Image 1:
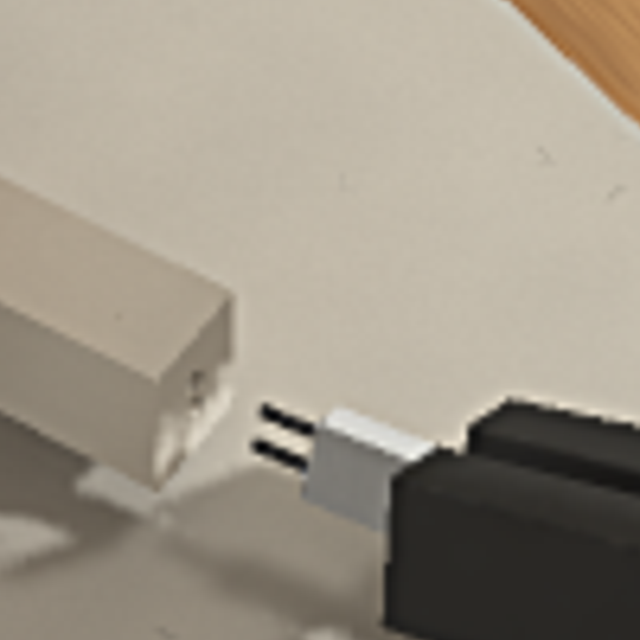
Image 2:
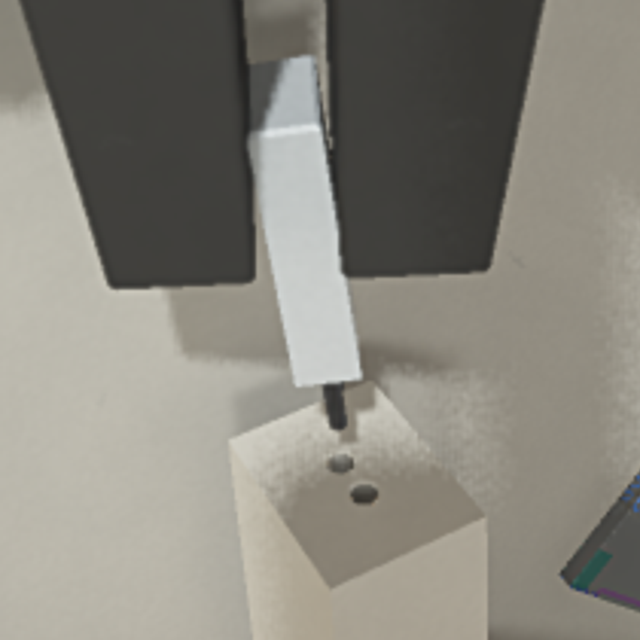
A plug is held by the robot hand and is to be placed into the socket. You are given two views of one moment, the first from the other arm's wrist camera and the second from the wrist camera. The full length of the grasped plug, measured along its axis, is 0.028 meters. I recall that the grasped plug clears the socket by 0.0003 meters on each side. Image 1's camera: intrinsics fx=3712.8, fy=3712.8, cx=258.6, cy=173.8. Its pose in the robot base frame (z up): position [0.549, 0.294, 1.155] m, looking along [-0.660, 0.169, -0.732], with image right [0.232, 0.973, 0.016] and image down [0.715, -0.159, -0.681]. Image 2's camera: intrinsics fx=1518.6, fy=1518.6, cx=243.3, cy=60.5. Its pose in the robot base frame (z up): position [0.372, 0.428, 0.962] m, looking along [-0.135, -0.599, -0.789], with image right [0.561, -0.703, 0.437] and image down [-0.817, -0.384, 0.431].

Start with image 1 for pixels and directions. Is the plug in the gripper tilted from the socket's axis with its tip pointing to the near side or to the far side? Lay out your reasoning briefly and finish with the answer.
Tip at [257, 427]
10 mm back along its center line: [354, 467]
If it were straight, that would be at [350, 474]
The difference has a component of 1.3 px to the far side
At about 3.33 px/mm, that's 1.3 / 3.33 = 0.4 mm
Its back end leans asin(0.4 / 10) = 2° that way, so its tip points to the near side
Answer: Near side
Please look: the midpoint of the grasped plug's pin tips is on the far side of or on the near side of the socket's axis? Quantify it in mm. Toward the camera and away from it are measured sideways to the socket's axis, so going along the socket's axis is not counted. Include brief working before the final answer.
Image 1: tip at [257, 427], socket at [195, 393]
Image 2: tip at [336, 405], socket at [352, 476]
Let g be the gap along the axis, d the offset away from image 1's camera, and s the offset downward in image 1
s ≈ 0.2 mm
In image 1 it looks 6.5 mm out along the axis: 0.94 g + 0.35 d = 6.5
In image 2 it looks -0.8 mm across the axis (right is positive): -0.88 d + 0.48 s = -0.8
Solving: g = 6.5 mm, d = 1.0 mm
Answer: Far side, 1.0 mm
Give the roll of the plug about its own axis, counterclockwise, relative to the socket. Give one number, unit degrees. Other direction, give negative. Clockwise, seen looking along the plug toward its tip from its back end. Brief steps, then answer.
Across its tip, its midline runs from [251, 449] to [262, 404]
Matched to the socket, that would run from [257, 443] to [257, 410]
So it's rolled about 26° clockwise
Answer: -26
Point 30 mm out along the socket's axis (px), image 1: [477, 535]
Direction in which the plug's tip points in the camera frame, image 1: [-0.89, -0.34, 0.31]
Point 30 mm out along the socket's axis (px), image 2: [328, 140]
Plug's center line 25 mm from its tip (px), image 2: [287, 128]
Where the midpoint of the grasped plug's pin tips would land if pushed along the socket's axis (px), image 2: [341, 470]
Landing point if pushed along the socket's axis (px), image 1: [197, 396]
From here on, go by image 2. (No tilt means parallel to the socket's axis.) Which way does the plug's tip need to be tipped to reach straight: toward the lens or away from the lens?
Toward the lens, by 3°.
